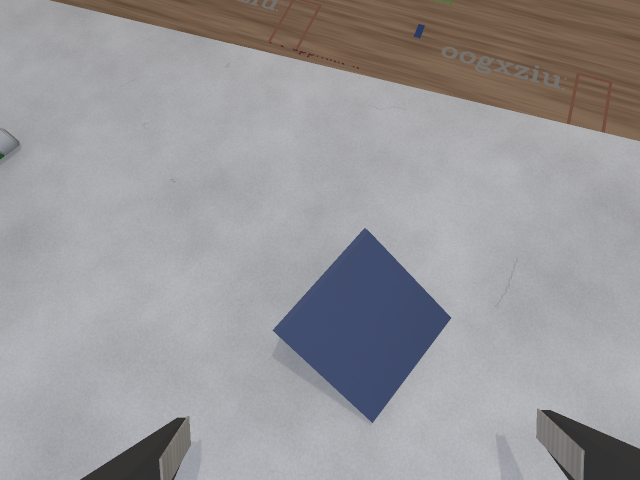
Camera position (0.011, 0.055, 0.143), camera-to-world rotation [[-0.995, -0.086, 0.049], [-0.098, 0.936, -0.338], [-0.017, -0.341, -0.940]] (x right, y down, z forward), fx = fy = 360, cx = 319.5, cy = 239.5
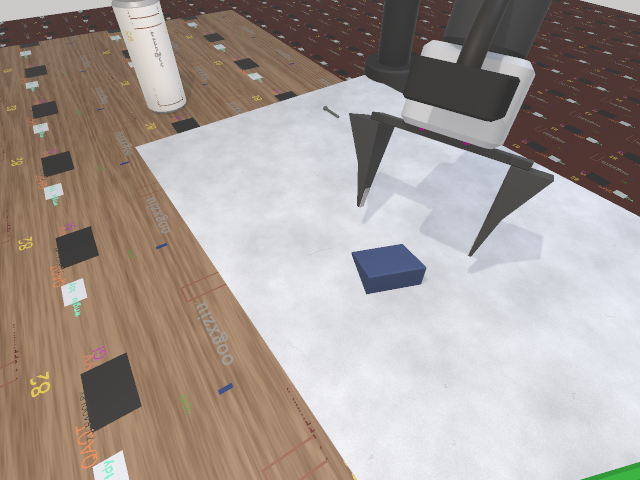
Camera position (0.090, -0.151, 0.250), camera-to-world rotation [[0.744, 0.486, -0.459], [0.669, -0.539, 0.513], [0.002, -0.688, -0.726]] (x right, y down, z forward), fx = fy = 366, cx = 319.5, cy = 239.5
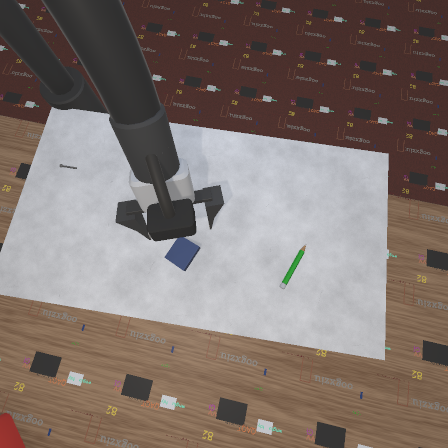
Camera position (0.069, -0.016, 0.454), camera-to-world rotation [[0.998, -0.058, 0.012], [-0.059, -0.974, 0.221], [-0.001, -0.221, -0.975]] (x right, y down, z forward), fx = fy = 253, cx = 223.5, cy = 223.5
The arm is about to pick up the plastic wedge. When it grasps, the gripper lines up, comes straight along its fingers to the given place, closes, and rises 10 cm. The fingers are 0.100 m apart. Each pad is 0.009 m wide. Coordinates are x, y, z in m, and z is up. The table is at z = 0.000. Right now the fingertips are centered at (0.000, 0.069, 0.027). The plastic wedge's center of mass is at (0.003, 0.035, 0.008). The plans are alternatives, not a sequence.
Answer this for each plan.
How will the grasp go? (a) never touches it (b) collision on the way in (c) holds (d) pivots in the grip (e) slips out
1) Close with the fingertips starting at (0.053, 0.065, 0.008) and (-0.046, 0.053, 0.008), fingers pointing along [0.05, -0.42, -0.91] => e
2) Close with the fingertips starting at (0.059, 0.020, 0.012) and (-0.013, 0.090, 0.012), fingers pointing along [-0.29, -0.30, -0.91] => e
